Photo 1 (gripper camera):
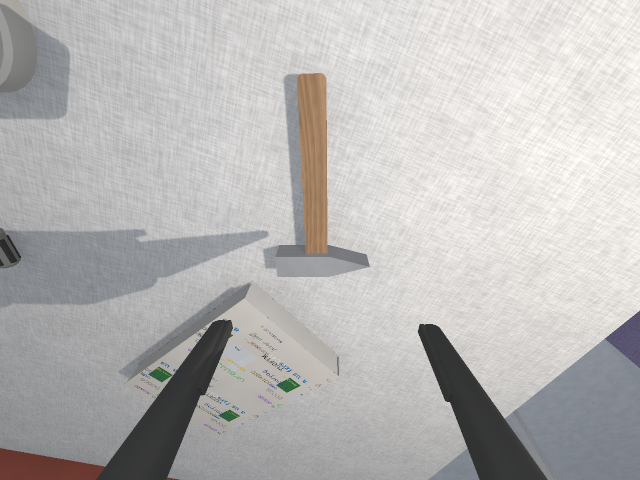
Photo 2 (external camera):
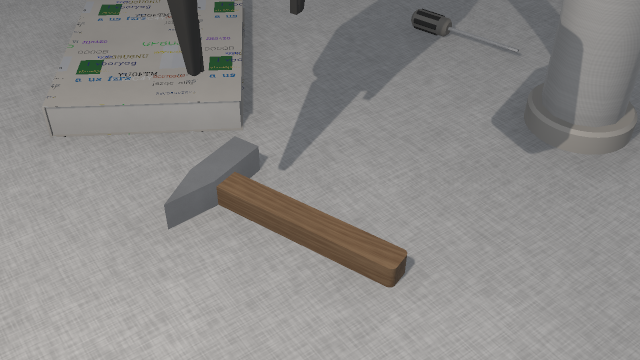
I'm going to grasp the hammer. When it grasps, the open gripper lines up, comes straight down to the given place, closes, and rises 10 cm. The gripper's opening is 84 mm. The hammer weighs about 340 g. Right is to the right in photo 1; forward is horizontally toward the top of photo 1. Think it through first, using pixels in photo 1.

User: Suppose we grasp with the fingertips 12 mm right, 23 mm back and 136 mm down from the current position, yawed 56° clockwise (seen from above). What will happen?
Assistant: Open fingertips: [314, 200] and [360, 266]
Their height above the table: 11 mm
Way in: a finger hits the hammer at [315, 201].
Answer: A finger hits the hammer on the way in.
